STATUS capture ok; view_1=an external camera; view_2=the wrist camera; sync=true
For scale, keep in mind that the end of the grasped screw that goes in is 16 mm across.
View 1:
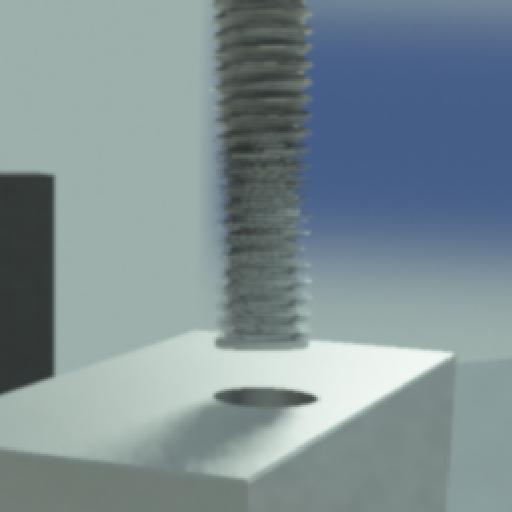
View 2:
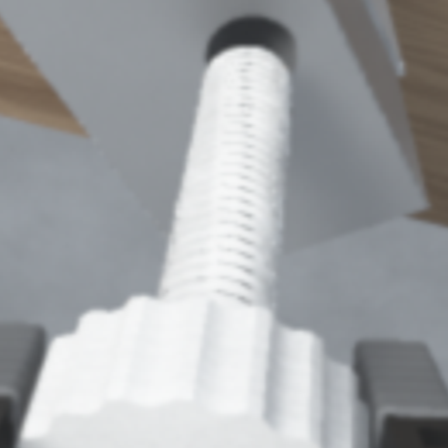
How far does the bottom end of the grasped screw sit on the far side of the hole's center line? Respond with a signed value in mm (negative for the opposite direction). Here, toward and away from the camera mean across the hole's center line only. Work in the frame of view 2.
1
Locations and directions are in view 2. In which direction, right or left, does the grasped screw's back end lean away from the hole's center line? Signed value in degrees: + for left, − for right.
5
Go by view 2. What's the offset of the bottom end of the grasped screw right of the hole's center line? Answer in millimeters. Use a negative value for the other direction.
-1
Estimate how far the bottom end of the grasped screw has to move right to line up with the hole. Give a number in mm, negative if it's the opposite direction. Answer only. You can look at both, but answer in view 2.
1
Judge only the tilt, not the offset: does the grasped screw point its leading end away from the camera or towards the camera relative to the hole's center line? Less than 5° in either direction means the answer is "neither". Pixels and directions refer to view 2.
neither
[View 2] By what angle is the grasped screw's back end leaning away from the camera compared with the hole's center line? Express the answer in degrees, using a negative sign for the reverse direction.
-3
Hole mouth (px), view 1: (266, 397)
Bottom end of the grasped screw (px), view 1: (261, 347)
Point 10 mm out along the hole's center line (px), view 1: (268, 335)
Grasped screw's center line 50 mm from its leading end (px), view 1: (262, 21)
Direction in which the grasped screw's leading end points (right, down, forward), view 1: [0.00, 0.99, 0.16]
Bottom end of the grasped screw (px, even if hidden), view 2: (248, 83)
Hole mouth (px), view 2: (251, 56)
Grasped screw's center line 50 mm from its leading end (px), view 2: (219, 282)
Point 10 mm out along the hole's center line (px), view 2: (252, 87)
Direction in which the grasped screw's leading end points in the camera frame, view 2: [0.14, -0.61, 0.78]
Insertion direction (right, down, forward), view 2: [0.05, -0.65, 0.76]
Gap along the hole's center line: 8 mm
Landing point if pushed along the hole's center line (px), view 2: (248, 59)
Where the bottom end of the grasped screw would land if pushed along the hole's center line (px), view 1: (260, 397)
